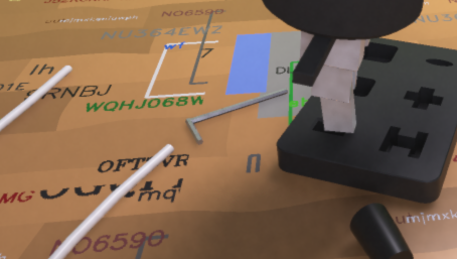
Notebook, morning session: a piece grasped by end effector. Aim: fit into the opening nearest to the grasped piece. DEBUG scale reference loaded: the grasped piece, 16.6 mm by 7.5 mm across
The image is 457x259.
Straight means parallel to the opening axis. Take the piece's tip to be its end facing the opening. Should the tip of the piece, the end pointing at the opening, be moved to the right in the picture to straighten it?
No

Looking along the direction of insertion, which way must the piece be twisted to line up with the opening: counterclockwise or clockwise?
clockwise

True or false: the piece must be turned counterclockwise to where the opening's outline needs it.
False

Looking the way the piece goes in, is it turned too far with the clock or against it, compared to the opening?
Against it

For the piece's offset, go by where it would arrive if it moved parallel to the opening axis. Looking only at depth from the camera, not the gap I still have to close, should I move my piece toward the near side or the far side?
Toward the far side.

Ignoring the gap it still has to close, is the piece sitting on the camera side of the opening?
Yes

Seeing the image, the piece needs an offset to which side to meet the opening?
The left

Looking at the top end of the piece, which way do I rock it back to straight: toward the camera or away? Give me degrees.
Away from the camera, 6°
